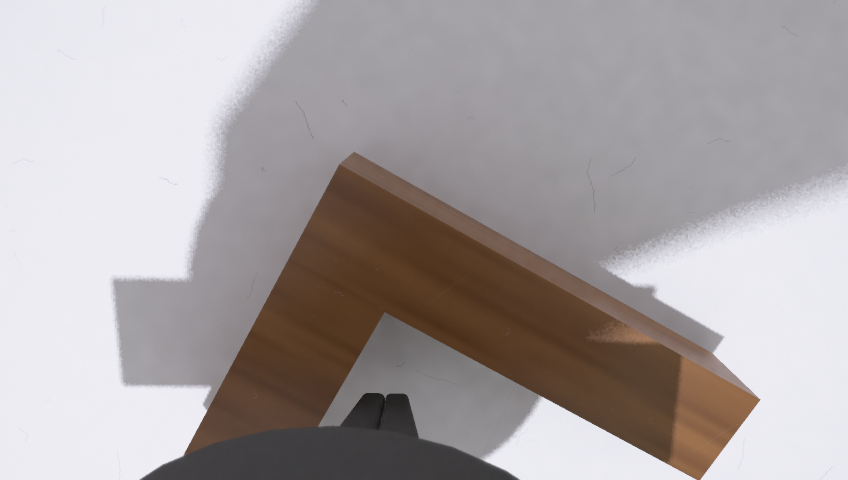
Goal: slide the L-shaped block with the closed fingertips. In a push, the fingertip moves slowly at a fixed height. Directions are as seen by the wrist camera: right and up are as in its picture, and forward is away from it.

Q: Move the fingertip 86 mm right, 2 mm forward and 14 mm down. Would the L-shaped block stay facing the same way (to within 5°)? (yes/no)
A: yes
